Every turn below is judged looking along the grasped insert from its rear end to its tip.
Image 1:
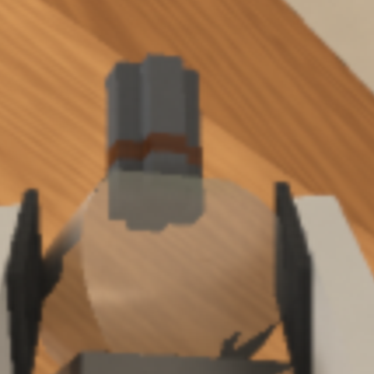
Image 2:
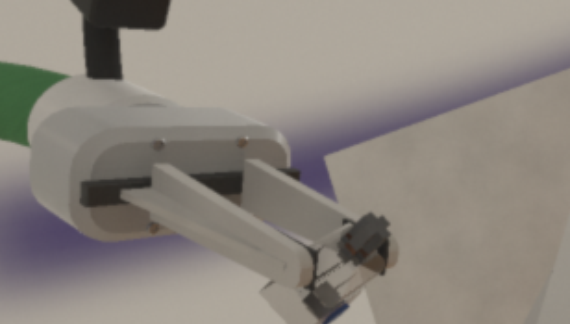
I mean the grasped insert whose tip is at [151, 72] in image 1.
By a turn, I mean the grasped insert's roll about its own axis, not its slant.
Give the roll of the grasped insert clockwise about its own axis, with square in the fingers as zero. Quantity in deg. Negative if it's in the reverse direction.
+19
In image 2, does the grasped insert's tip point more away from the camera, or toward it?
Toward
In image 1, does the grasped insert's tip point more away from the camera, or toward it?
Away
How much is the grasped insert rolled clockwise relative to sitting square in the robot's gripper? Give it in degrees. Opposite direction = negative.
+19
